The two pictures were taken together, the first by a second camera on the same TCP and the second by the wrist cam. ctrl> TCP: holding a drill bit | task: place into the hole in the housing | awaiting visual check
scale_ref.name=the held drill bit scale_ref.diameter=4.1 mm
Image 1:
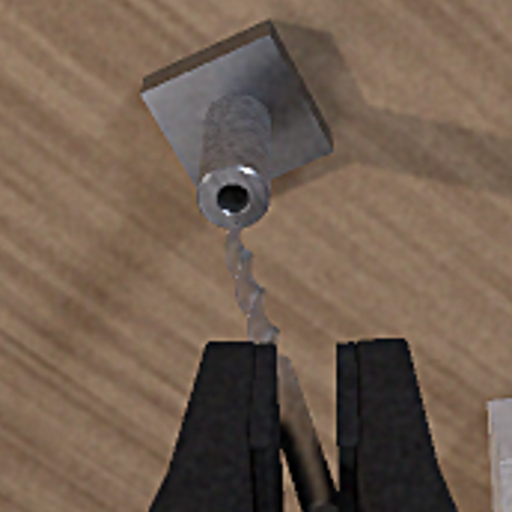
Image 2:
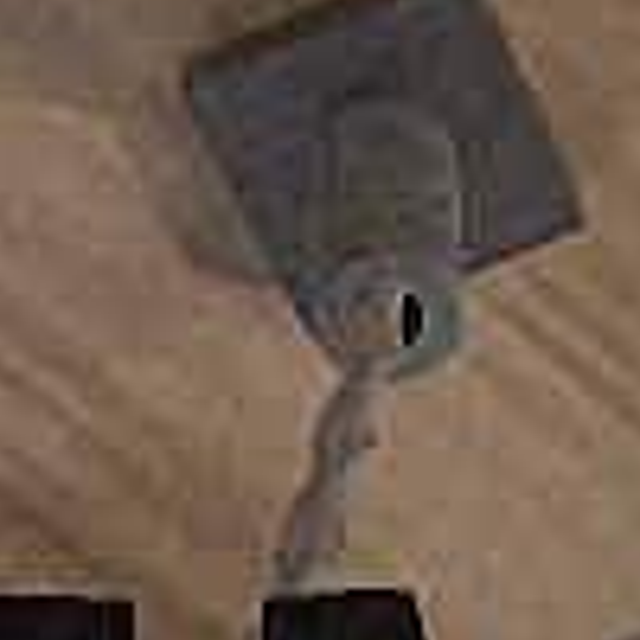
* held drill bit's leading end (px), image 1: (232, 235)
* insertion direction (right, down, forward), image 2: [0.05, -0.32, 0.95]
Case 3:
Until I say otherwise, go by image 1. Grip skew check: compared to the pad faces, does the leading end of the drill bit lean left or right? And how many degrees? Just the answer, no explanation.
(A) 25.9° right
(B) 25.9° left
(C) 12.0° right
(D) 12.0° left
D
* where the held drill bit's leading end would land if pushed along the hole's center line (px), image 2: (390, 268)
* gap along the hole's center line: 4 mm
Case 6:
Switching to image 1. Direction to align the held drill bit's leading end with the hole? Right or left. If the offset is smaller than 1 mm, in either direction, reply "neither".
neither
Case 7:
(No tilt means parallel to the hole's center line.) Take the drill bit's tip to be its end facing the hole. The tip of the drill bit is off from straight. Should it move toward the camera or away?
toward
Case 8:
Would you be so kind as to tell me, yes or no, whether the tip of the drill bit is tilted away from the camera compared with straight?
Yes
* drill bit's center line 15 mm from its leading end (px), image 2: (350, 425)
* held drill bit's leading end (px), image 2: (390, 294)
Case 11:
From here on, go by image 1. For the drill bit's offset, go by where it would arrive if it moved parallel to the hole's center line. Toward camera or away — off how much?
4 mm away from the camera.
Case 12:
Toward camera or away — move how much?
4 mm toward the camera.
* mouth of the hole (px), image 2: (387, 318)
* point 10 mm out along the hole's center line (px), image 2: (389, 393)
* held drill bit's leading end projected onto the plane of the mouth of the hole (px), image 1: (233, 222)
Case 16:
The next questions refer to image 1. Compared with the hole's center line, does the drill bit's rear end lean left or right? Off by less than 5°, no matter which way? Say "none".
right
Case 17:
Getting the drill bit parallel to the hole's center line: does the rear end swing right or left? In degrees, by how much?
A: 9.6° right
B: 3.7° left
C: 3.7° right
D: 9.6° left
D
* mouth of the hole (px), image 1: (233, 199)
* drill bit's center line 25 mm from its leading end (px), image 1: (260, 323)
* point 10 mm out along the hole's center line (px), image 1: (231, 235)
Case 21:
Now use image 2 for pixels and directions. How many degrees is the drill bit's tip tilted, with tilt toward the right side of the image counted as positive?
10.1°
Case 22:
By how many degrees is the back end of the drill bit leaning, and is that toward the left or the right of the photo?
10.1°, toward the left.
